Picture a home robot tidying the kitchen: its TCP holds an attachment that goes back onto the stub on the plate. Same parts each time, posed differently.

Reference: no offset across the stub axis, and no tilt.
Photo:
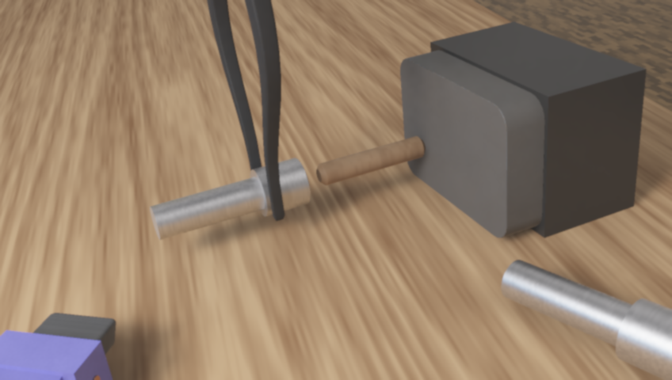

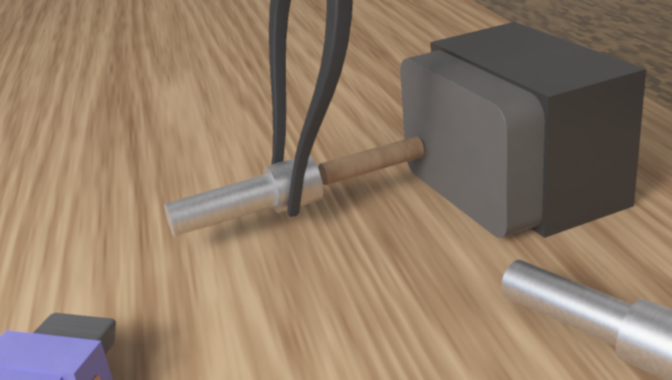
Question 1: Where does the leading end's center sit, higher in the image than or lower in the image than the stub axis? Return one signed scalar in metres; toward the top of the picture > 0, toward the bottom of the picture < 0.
-0.0001
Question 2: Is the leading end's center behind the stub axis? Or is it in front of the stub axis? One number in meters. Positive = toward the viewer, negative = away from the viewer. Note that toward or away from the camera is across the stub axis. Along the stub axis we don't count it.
0.0000
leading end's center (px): (314, 177)
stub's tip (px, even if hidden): (318, 175)
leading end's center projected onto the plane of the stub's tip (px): (318, 175)
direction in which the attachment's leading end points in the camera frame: [0.91, -0.28, 0.31]
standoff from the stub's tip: 0.0023 m

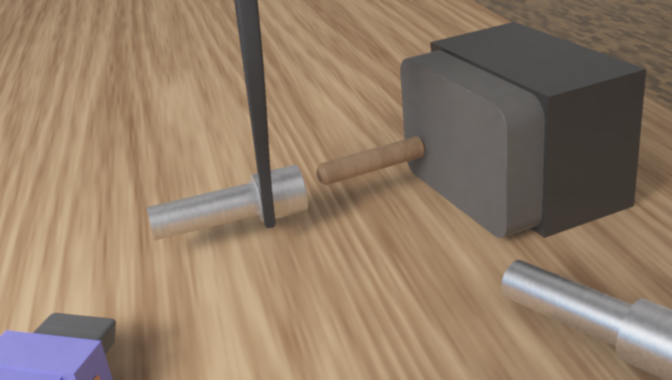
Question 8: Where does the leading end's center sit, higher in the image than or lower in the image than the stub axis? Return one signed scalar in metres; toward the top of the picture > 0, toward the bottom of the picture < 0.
-0.0029
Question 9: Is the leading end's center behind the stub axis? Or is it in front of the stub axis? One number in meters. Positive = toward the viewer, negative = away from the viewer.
0.0025
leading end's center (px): (301, 187)
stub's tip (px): (318, 175)
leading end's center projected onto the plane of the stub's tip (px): (322, 181)
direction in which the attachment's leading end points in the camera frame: [0.94, -0.23, 0.23]
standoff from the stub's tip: 0.0102 m

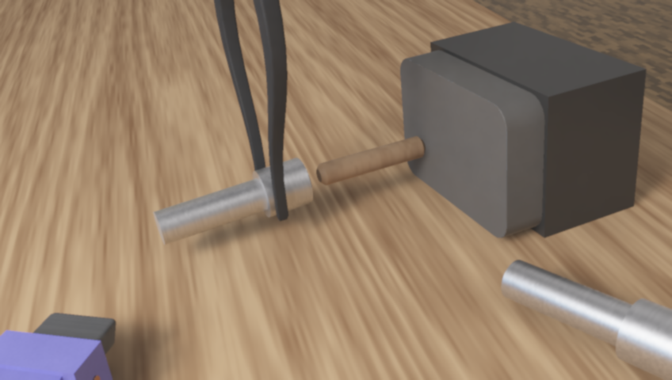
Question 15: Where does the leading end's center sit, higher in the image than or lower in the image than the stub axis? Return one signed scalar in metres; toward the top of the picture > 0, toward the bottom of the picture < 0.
-0.0001
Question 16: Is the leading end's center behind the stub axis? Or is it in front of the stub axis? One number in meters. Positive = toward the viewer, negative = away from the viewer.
0.0001
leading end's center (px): (303, 180)
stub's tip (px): (318, 175)
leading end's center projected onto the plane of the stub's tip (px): (318, 175)
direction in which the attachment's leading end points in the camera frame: [0.90, -0.31, 0.30]
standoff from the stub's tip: 0.0072 m

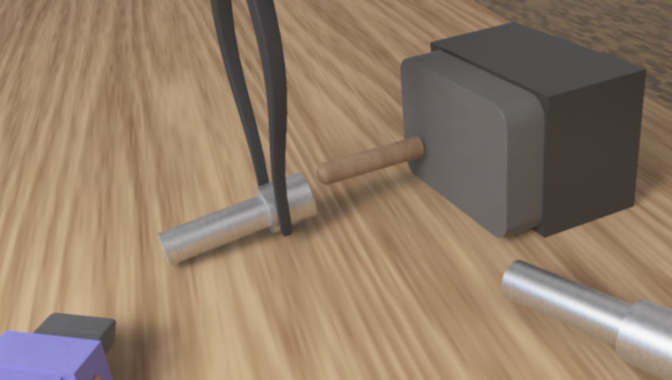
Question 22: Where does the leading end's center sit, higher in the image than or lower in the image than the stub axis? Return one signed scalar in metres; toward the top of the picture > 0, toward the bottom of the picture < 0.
-0.0063
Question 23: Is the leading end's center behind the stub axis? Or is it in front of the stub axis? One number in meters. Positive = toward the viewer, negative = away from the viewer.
0.0015
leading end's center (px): (306, 194)
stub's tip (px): (318, 175)
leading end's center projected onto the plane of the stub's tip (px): (323, 189)
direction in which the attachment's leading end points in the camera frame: [0.90, -0.35, 0.27]
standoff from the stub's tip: 0.0082 m

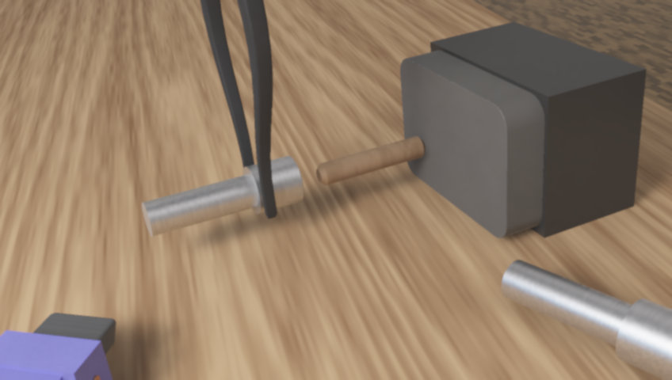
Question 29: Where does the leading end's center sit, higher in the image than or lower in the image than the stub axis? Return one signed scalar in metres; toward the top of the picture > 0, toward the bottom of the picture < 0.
0.0017
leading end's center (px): (294, 178)
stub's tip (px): (318, 175)
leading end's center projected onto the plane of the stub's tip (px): (317, 171)
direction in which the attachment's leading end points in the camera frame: [0.90, -0.26, 0.35]
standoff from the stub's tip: 0.0112 m

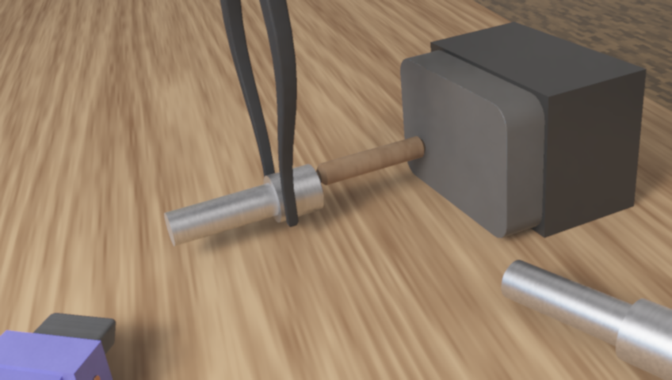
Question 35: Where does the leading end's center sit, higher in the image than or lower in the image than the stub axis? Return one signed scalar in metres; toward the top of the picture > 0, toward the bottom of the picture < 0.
-0.0042
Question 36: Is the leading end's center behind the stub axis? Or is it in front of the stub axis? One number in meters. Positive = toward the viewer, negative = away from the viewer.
0.0004
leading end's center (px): (314, 186)
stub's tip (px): (318, 175)
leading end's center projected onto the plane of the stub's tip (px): (321, 184)
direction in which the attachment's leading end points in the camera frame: [0.91, -0.27, 0.32]
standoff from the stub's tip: 0.0034 m

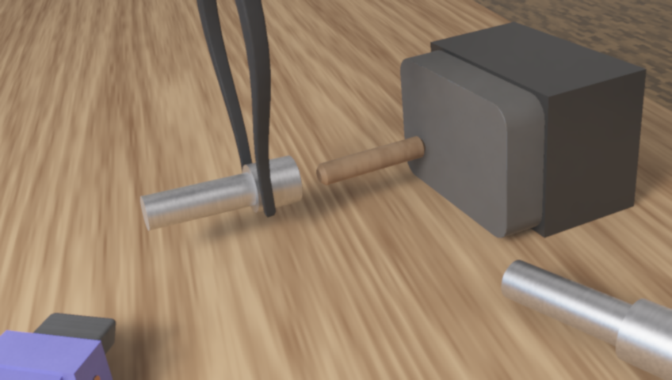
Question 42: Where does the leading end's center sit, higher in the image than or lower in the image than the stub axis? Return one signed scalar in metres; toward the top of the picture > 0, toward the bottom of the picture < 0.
0.0018
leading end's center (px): (293, 178)
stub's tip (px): (318, 175)
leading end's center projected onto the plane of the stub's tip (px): (317, 171)
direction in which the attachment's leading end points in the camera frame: [0.91, -0.22, 0.35]
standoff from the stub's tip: 0.0114 m
